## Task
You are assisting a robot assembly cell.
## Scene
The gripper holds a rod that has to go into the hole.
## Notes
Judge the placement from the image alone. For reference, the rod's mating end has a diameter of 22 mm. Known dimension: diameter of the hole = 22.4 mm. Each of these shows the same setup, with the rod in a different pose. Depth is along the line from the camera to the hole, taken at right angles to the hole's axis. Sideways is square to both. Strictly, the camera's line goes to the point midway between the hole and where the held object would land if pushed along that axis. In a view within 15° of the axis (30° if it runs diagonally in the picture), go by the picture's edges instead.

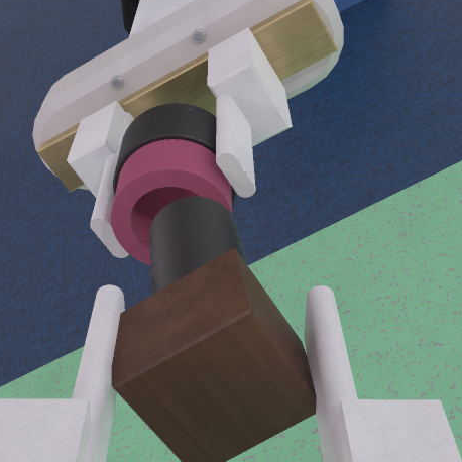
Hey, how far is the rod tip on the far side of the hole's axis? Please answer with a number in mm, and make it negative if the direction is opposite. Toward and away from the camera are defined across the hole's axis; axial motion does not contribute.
-7
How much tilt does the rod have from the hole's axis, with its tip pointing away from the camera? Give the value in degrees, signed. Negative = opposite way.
5.1
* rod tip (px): (193, 235)

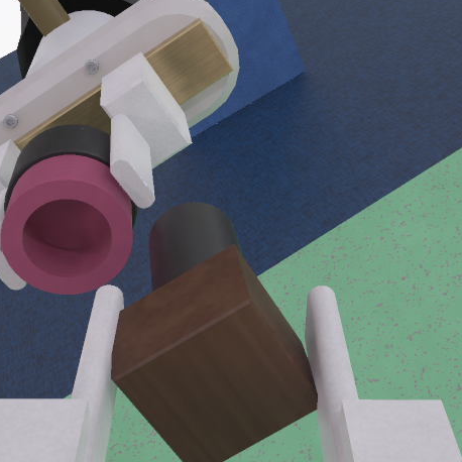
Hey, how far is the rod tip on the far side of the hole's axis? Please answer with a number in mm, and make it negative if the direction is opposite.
-1
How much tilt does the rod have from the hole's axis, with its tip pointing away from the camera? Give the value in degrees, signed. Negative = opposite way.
0.0
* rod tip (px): (192, 241)

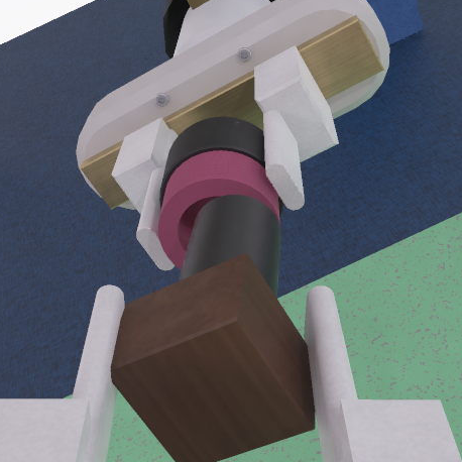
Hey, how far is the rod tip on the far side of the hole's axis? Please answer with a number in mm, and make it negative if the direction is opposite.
-8
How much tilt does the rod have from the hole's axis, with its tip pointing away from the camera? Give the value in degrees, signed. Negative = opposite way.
0.1
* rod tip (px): (236, 233)

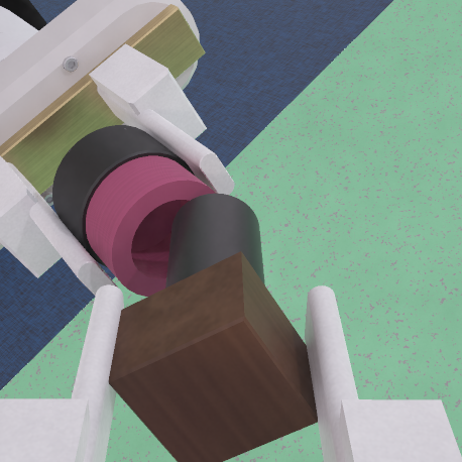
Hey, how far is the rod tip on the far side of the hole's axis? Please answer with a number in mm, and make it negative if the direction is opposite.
3
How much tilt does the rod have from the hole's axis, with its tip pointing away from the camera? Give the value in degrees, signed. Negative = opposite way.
20.0
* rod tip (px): (215, 231)

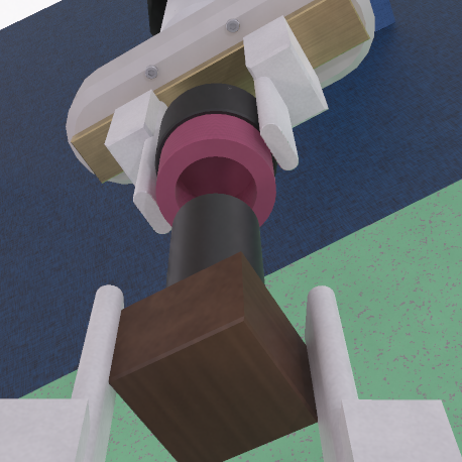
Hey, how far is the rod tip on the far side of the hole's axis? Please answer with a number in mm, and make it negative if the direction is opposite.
0
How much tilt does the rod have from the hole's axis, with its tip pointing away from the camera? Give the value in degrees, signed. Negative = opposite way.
0.0
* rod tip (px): (215, 231)

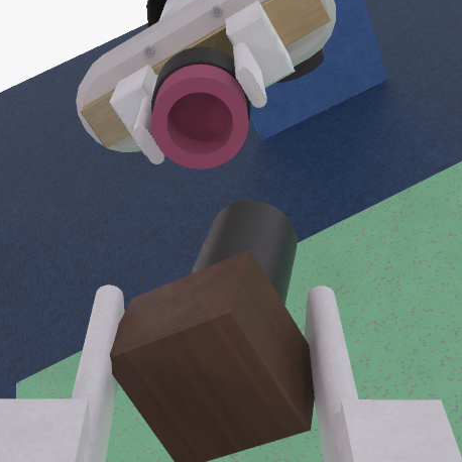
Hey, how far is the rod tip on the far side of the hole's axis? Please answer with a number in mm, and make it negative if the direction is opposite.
6
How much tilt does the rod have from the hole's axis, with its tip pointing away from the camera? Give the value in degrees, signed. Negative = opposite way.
-1.5
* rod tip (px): (253, 239)

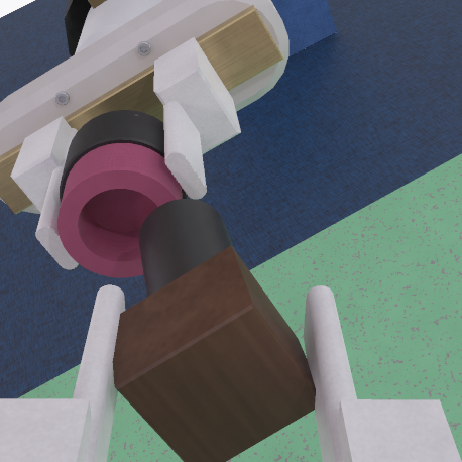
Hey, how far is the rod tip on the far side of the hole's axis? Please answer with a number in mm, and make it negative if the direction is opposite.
-3
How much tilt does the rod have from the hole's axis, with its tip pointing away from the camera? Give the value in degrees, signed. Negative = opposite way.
1.9
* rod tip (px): (182, 237)

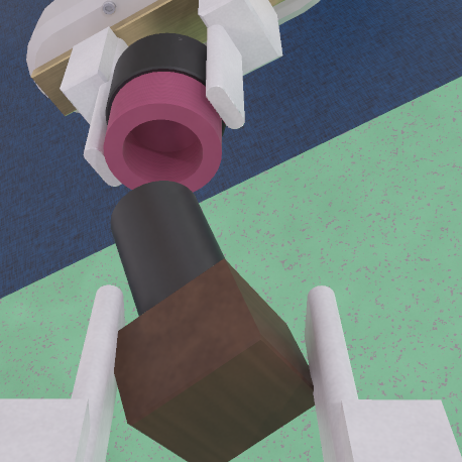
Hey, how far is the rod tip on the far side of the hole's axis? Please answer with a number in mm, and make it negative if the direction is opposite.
-3
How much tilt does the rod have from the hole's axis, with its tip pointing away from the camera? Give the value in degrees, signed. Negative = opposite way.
2.7
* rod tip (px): (155, 216)
